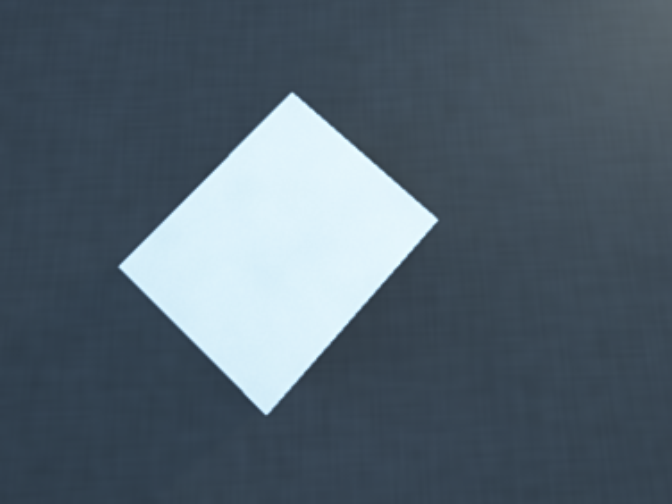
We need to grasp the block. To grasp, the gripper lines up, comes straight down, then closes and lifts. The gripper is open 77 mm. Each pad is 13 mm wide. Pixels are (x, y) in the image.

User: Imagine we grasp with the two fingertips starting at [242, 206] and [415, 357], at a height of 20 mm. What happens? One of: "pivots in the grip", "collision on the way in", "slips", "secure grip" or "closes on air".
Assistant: collision on the way in
